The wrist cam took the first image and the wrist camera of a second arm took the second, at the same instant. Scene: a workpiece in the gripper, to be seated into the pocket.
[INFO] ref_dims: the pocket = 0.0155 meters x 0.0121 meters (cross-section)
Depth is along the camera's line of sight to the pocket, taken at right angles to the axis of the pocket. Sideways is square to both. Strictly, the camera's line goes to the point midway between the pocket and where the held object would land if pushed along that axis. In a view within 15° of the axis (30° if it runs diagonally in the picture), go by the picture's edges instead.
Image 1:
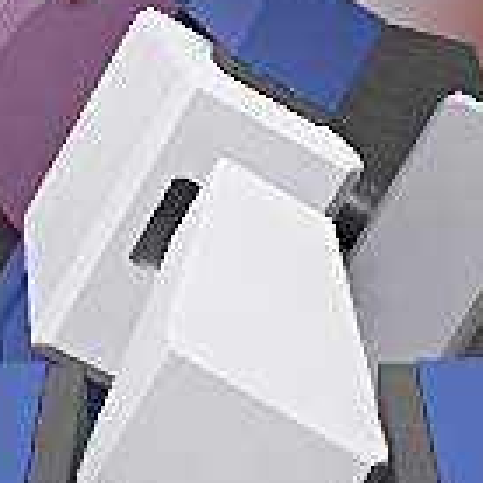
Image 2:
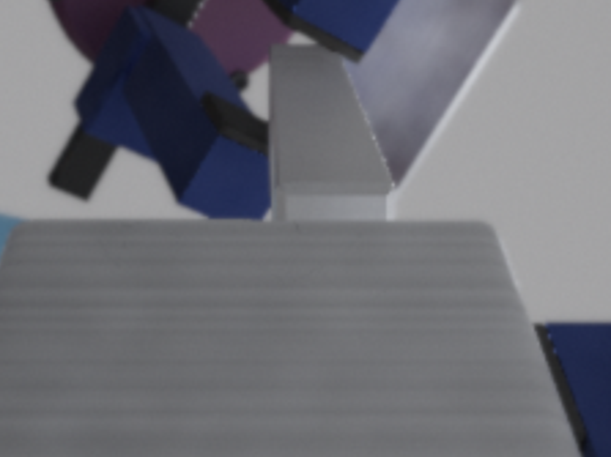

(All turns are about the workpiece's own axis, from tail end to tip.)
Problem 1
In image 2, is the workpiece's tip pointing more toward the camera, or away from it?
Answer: Toward
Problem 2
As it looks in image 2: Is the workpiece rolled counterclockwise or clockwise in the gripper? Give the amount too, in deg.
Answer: Counterclockwise, 31 degrees
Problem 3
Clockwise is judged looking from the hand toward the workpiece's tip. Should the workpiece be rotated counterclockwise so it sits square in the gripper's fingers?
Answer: Yes
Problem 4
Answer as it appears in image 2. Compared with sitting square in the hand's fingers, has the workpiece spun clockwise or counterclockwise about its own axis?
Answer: Counterclockwise
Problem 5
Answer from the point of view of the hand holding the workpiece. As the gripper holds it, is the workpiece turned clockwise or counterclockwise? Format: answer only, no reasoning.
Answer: Clockwise
